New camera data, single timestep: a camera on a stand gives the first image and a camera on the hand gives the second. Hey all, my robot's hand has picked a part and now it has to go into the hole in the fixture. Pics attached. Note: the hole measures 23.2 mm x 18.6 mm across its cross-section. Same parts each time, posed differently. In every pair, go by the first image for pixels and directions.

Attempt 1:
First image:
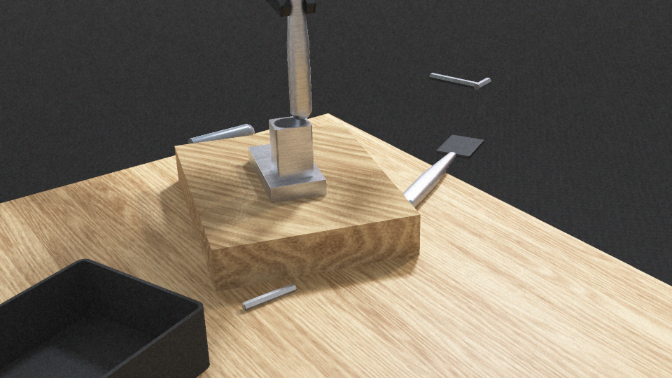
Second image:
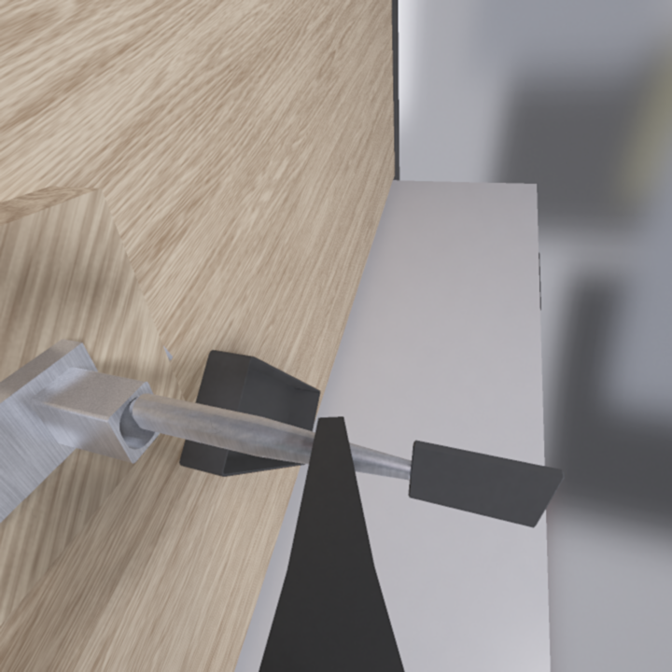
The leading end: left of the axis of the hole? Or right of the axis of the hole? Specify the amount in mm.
Right, 8.2 mm
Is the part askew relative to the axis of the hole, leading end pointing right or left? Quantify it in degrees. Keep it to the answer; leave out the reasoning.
0.0°
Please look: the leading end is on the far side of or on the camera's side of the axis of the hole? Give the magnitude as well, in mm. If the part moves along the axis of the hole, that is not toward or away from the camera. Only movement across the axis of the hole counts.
Far side, 2.1 mm
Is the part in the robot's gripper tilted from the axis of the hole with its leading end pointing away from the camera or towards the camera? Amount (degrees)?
0.0°
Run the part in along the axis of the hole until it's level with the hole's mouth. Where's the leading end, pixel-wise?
(301, 120)
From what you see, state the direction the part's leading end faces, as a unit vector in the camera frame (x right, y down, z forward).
[0.03, 0.90, 0.44]

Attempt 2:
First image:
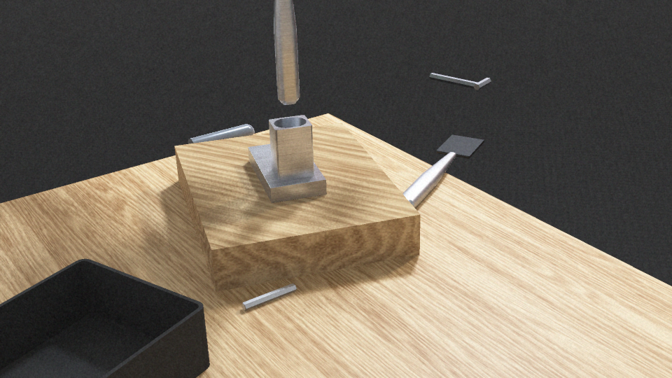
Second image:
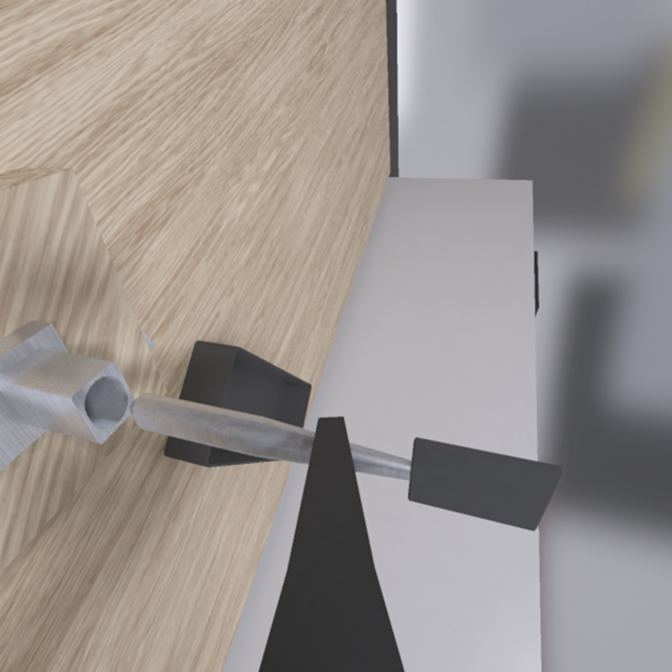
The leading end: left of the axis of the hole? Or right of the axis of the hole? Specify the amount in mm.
0.0 mm
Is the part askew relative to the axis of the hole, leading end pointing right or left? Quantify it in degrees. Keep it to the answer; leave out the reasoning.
0.0°
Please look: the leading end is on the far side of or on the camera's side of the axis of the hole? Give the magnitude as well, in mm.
0.0 mm
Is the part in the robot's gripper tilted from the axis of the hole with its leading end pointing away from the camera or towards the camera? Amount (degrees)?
0.0°
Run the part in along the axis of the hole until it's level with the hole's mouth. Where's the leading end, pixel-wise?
(290, 122)
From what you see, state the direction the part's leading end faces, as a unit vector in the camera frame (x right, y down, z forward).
[0.03, 0.90, 0.44]

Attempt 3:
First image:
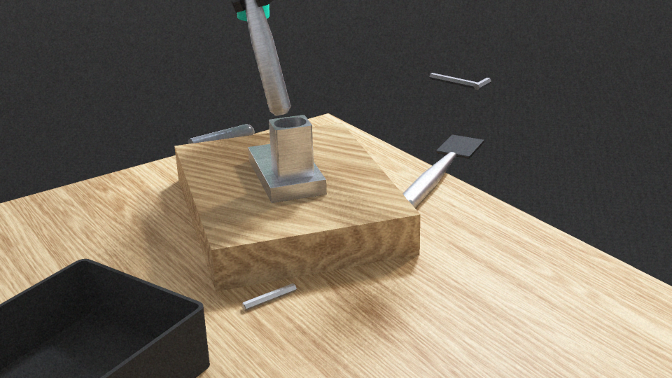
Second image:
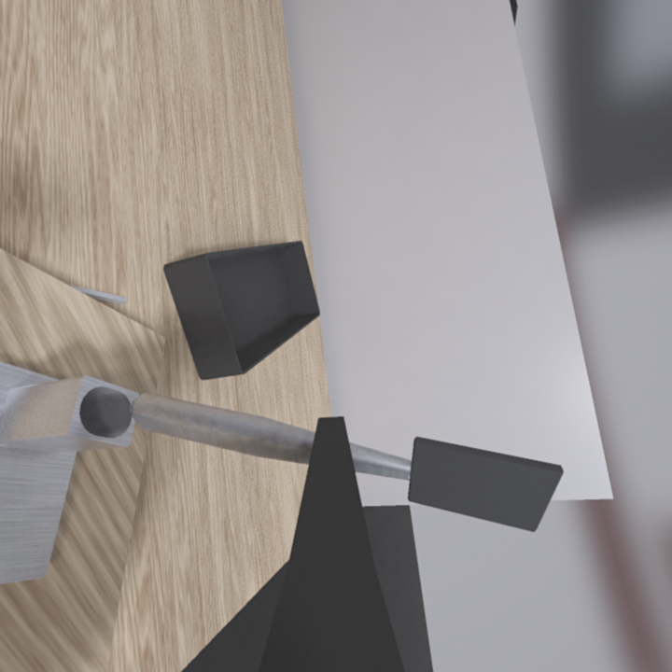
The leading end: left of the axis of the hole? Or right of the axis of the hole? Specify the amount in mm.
Left, 5.6 mm
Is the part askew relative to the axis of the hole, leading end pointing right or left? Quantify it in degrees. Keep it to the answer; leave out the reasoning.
Right, 11.5°
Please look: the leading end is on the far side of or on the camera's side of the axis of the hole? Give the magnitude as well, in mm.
Camera's side, 3.1 mm
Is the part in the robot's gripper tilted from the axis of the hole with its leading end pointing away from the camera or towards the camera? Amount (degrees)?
Towards, 12.7°
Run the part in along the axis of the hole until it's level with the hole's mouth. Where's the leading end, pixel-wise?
(282, 124)
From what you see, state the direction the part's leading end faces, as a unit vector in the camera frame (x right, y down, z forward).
[0.24, 0.94, 0.24]
